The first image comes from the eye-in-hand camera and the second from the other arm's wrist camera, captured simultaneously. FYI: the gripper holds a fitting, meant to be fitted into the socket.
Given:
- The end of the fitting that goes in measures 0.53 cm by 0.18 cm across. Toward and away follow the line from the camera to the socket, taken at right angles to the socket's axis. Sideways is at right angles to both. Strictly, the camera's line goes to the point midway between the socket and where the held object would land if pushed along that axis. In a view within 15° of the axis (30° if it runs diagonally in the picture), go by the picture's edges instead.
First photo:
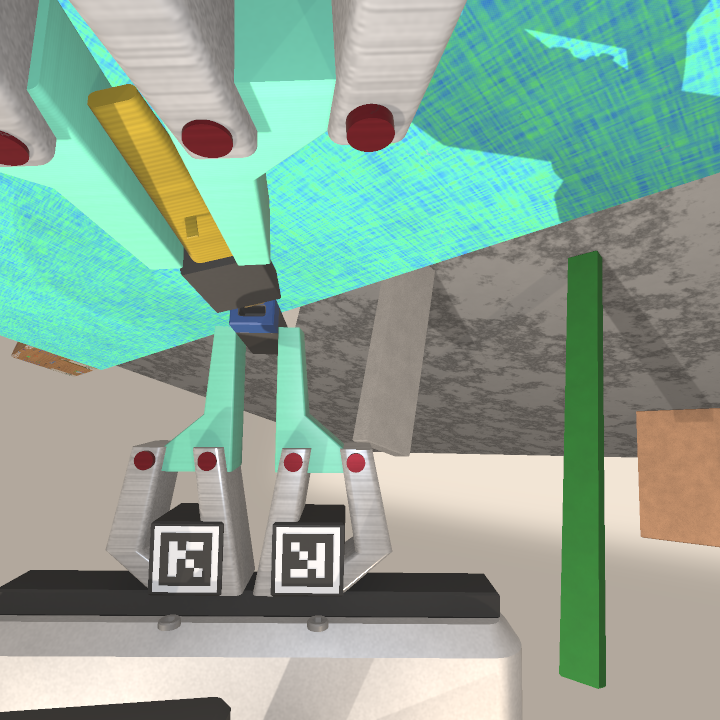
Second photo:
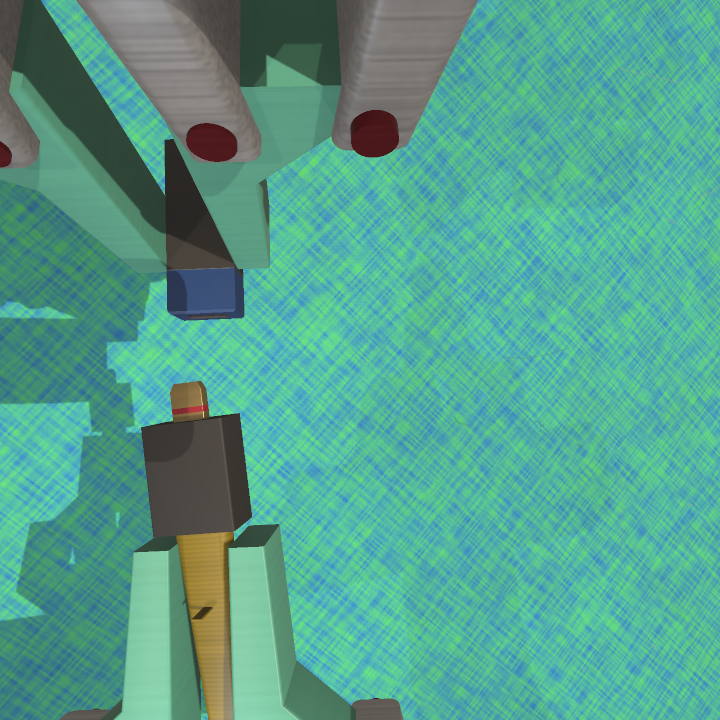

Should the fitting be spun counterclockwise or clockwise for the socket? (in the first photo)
Clockwise

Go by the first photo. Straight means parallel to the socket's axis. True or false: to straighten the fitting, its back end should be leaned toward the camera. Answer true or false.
true

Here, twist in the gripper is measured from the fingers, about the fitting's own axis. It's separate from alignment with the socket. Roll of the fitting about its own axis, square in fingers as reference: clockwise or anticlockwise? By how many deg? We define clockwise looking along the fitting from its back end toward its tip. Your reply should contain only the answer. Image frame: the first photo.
9.0 deg anticlockwise

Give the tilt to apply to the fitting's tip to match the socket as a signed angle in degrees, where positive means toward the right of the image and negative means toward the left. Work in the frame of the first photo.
-2.6°

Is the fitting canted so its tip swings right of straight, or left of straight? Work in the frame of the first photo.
Right

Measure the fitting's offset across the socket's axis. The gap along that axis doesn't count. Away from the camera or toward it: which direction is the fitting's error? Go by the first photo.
Toward the camera.
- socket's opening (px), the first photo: (251, 310)
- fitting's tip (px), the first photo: (254, 302)
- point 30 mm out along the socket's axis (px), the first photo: (216, 251)
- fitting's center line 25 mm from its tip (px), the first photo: (212, 241)
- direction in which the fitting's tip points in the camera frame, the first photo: [0.06, 0.29, 0.95]
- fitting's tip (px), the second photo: (187, 382)
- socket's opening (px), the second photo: (207, 316)
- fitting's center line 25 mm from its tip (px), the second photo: (206, 542)
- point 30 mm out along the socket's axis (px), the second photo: (212, 503)
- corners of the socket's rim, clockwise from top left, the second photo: (186, 315), (224, 314), (228, 316), (191, 318)
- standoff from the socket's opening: 11 mm
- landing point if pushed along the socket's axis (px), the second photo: (185, 315)
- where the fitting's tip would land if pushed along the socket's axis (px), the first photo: (263, 318)

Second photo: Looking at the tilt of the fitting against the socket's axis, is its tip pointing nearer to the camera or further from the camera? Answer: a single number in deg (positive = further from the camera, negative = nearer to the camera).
-1.2

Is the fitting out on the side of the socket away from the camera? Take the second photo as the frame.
No
